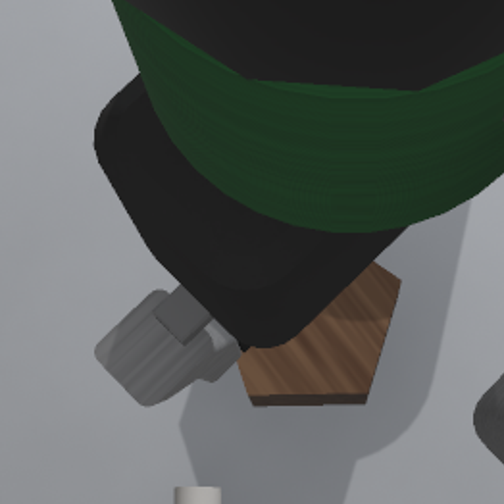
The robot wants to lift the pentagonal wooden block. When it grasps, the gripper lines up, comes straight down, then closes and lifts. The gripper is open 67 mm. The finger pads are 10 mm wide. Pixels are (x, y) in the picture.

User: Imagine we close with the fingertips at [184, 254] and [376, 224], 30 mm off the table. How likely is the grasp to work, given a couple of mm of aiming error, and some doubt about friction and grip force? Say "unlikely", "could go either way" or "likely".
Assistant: unlikely
